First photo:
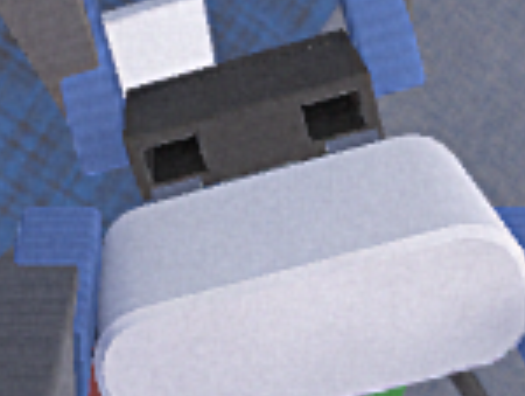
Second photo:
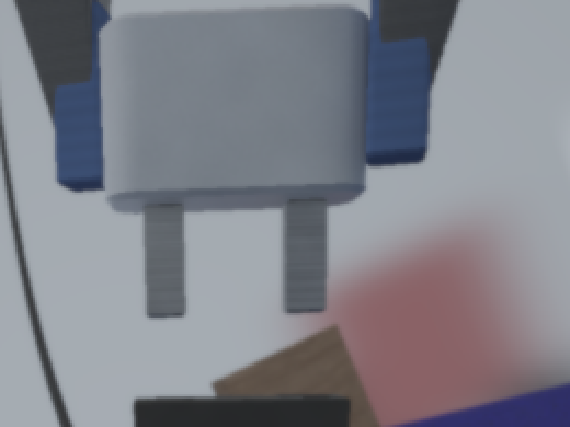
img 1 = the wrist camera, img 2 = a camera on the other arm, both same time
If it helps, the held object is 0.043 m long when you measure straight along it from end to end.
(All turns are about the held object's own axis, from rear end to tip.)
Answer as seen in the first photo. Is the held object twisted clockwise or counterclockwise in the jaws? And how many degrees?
16° counterclockwise
